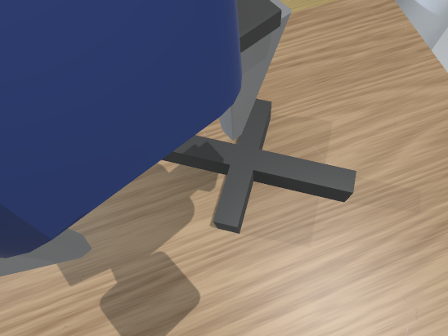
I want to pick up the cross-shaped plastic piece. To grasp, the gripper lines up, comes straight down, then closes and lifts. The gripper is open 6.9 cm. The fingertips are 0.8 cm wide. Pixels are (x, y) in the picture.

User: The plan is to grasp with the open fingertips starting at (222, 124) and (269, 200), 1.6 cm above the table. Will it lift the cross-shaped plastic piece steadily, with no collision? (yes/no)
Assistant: yes
